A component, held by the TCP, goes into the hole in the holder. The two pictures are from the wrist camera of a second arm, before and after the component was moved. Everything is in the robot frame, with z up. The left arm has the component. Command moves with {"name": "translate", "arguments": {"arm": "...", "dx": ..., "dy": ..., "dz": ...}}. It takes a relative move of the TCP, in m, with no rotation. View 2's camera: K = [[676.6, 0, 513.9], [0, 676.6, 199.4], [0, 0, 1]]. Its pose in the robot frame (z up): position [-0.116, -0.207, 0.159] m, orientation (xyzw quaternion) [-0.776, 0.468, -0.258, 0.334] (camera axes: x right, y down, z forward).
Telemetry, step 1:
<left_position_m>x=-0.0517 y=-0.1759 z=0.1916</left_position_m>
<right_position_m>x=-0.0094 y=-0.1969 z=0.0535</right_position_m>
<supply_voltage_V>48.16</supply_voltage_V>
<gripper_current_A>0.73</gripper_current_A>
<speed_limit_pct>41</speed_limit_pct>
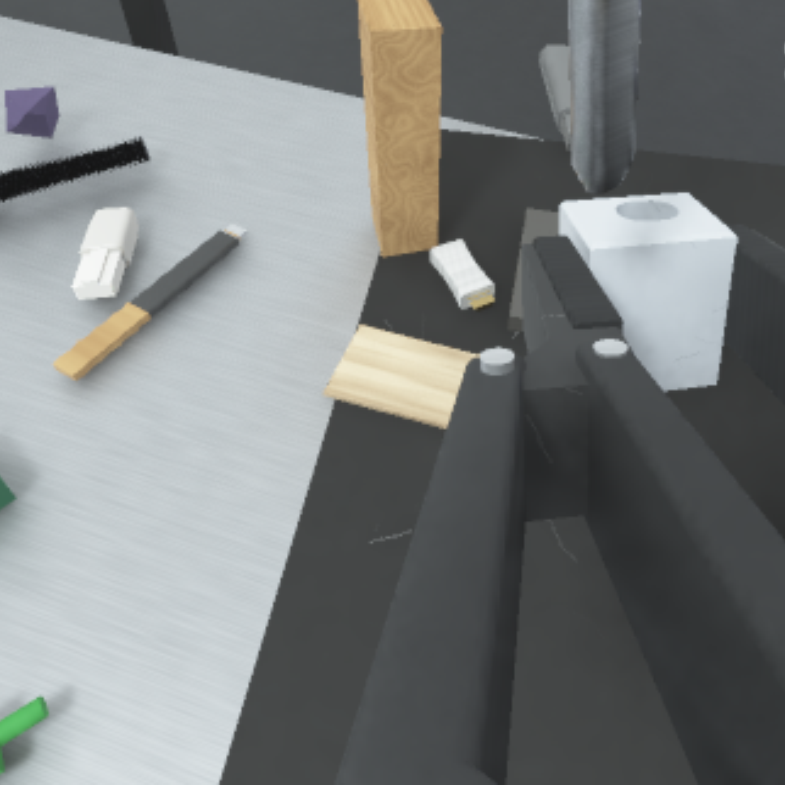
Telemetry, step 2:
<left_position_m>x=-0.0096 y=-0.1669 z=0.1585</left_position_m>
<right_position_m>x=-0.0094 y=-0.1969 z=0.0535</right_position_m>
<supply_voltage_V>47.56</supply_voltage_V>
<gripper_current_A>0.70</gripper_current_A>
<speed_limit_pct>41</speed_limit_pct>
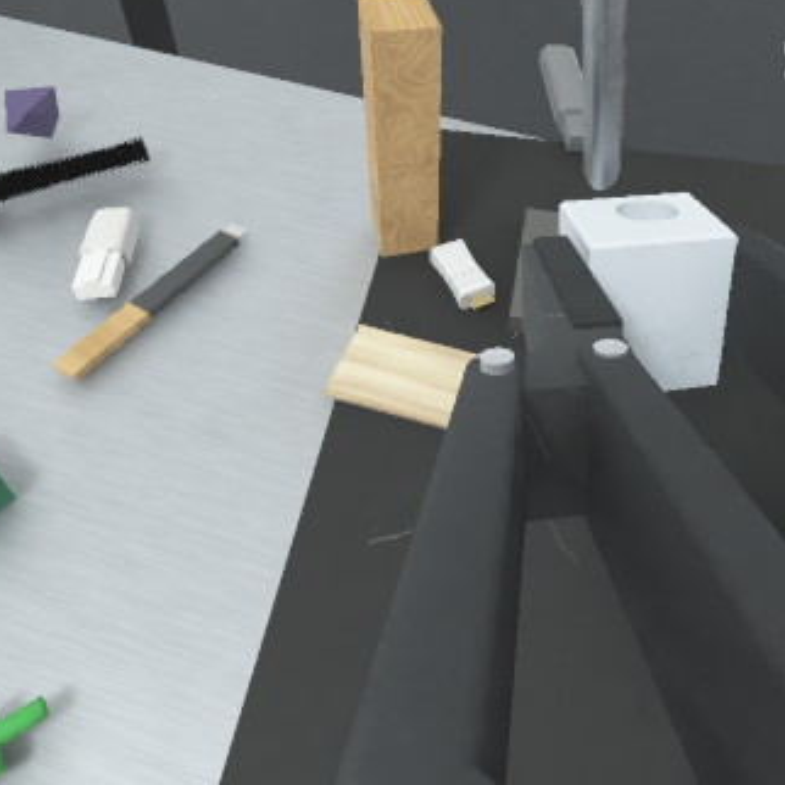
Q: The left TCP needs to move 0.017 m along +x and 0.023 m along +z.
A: {"name": "translate", "arguments": {"arm": "left", "dx": 0.0170, "dy": 0.0000, "dz": 0.0230}}

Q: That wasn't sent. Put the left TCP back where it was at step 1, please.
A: {"name": "translate", "arguments": {"arm": "left", "dx": -0.0421, "dy": -0.0090, "dz": 0.0331}}
